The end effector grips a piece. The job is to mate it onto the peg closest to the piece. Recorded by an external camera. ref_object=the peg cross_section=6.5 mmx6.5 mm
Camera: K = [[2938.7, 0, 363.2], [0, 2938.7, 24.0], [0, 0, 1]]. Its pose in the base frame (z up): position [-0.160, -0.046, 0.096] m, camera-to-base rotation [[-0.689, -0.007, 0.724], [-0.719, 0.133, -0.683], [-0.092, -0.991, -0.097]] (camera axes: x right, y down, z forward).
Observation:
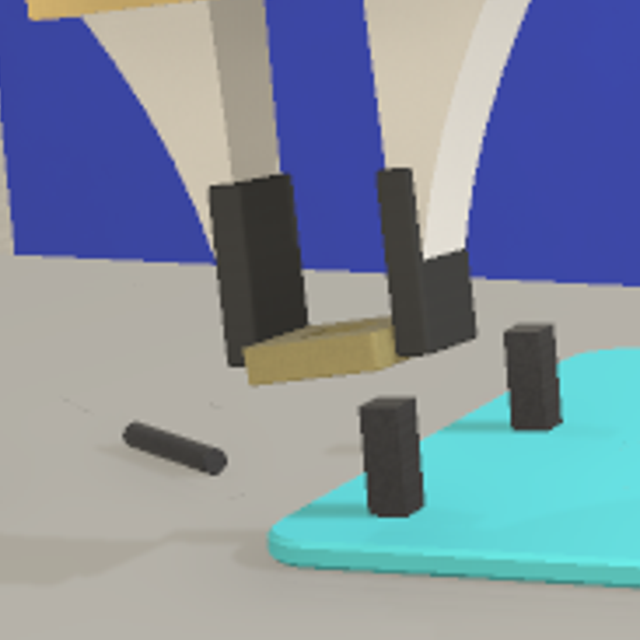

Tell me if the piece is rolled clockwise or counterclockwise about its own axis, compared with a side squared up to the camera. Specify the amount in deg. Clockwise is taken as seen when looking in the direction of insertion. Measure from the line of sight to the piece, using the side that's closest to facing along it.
28 degrees clockwise
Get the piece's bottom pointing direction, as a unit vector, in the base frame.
[-0.13, 0.02, -0.99]
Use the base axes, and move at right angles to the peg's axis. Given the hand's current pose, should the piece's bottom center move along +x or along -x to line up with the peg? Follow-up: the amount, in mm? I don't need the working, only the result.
5 mm +x
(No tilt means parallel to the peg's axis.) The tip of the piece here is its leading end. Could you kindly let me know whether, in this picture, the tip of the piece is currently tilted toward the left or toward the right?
The tip is tilted toward the right.
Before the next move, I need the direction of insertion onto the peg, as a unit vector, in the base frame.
[0.00, 0.00, -1.00]
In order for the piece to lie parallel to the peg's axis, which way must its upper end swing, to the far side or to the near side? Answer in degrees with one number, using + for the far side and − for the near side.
-6
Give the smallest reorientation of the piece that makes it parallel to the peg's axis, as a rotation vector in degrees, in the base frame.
[-1, -8, 0]
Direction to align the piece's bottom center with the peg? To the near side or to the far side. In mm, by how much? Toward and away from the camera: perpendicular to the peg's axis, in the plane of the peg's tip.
Unclear from this view: somewhere between 6 mm to the far side and 16 mm to the far side. I'd look again from closer, or from another side.
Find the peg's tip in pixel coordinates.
(387, 401)
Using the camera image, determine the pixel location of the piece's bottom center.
(346, 366)
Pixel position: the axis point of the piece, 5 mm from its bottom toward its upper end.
(341, 333)
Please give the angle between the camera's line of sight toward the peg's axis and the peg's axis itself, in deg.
77
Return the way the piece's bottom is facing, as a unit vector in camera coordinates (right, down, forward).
[0.17, 0.99, -0.01]
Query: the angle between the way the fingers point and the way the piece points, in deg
3
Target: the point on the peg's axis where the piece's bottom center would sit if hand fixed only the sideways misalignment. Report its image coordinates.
(381, 346)
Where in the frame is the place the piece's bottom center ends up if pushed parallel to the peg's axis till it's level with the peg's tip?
(352, 423)
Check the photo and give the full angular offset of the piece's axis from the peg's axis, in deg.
8
